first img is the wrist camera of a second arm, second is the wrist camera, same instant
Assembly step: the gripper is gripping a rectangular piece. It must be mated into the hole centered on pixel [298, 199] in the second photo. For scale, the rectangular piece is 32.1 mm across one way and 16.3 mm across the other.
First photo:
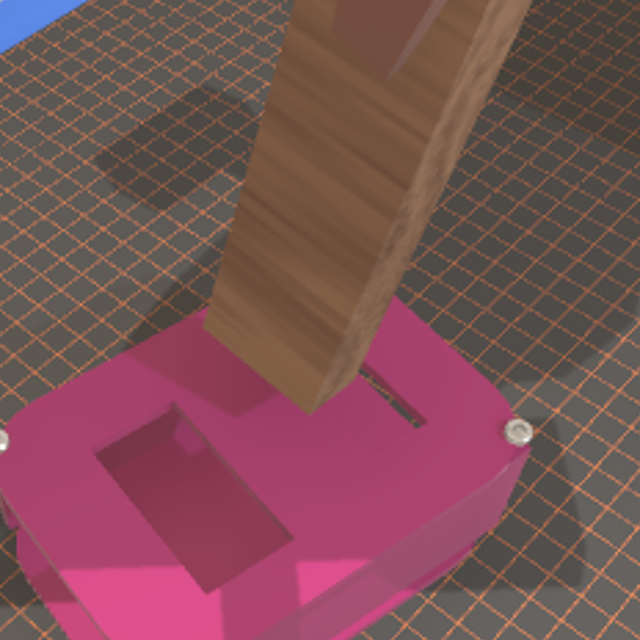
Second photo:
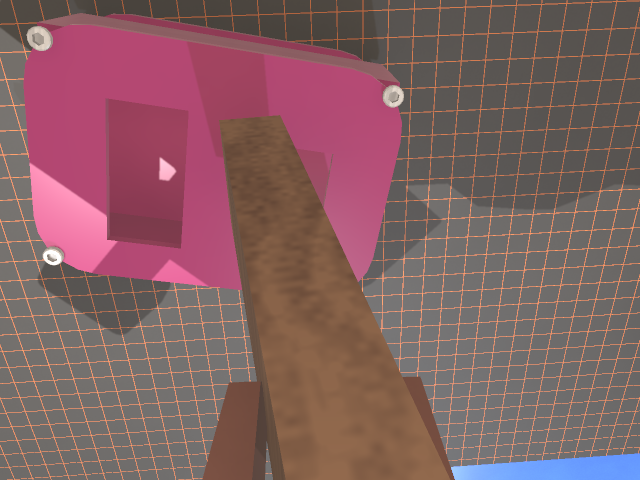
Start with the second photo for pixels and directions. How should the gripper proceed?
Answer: Tilt the rectangular piece's tail end 10° to the left and 5° toward the viewer, pivoting on its tip. Turn it 11° clockwise, as seen from its tail end. Move the rectangular piece 13.8 mm to the right and 12.8 mm away from the viewer. Then push it straight in.
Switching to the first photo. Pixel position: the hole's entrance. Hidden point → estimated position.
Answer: (354, 393)
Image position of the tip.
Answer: (276, 357)
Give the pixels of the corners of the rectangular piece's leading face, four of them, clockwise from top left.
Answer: (208, 331), (248, 305), (345, 383), (306, 412)
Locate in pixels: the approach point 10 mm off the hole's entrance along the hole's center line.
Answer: (359, 366)
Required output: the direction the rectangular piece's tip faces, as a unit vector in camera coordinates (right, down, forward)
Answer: [-0.17, 0.58, 0.79]
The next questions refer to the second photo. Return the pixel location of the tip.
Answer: (254, 170)
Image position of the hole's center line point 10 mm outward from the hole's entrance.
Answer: (299, 211)
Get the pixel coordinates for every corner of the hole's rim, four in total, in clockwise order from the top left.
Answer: (279, 146), (333, 154), (316, 247), (266, 241)
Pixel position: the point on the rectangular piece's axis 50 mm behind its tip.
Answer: (281, 270)
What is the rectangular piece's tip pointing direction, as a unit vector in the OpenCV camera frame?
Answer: [-0.23, -0.53, 0.82]
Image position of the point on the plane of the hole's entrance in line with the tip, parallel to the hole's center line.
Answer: (256, 157)
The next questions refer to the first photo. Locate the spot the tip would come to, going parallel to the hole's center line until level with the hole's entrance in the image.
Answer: (273, 389)
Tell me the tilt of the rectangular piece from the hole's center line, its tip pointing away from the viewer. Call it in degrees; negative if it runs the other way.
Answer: -5
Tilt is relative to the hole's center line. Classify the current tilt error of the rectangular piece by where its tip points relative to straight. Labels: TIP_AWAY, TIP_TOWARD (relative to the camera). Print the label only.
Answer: TIP_TOWARD
